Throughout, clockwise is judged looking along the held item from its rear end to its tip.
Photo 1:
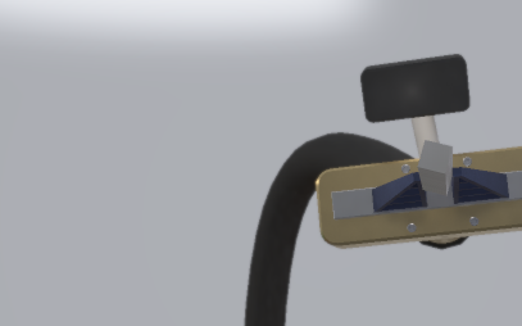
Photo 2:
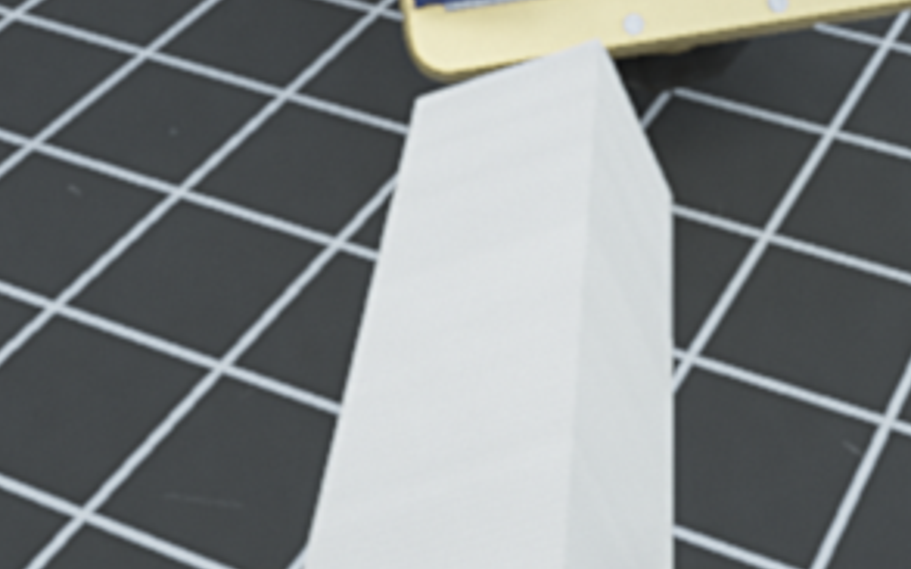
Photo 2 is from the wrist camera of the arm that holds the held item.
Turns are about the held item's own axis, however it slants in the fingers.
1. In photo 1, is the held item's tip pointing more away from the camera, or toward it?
Toward

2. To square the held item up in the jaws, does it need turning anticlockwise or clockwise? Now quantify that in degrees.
21° clockwise
